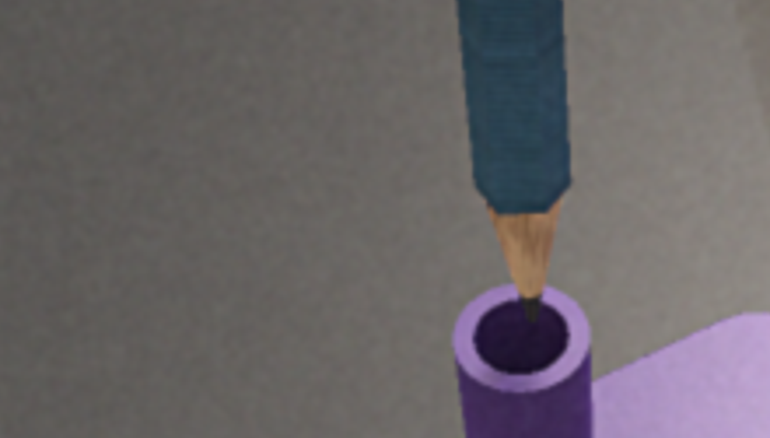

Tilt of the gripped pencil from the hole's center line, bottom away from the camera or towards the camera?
Towards
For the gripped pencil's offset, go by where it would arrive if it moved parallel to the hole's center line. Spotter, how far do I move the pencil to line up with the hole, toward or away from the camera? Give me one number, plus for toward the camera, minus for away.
+0.7 mm
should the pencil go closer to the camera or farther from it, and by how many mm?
closer to the camera, 0.7 mm
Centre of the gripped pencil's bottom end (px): [532, 319]
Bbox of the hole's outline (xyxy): [473, 298, 569, 375]
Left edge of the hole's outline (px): [473, 340]
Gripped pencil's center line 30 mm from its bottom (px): [514, 71]
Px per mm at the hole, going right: 10.6
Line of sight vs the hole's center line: 38 degrees
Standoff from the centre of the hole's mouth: 0.0016 m
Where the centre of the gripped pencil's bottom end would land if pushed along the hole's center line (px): [533, 329]
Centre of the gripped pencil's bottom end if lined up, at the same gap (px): [520, 325]
